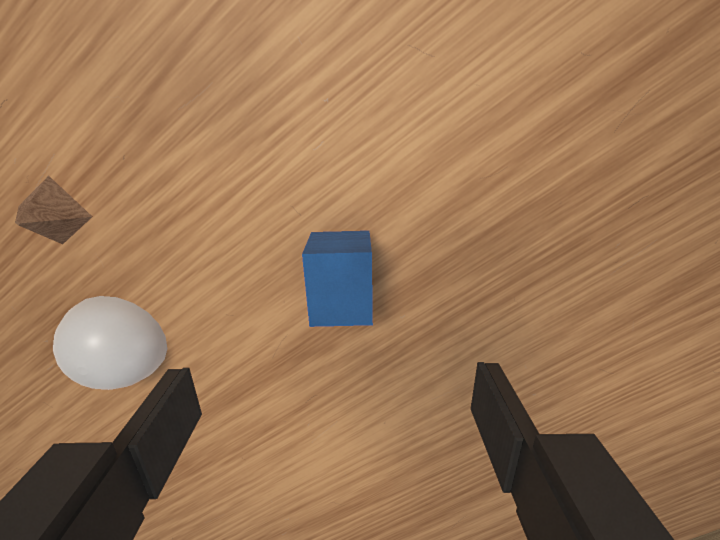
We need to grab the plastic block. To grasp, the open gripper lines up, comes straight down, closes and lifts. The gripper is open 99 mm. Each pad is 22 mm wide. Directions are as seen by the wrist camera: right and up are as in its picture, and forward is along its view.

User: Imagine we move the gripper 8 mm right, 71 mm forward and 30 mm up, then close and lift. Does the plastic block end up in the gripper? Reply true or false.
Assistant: false

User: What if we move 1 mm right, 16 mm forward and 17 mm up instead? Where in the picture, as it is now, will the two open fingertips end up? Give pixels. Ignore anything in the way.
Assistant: [217, 334] and [462, 330]

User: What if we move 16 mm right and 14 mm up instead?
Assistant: [241, 351] and [518, 345]

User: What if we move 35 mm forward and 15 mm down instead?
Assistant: [233, 397] and [448, 393]

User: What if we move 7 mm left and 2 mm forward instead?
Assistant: [181, 388] and [453, 383]

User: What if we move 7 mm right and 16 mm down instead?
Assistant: [216, 436] and [493, 431]

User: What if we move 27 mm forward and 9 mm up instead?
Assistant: [226, 347] and [452, 343]

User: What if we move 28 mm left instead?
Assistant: [117, 390] and [393, 385]
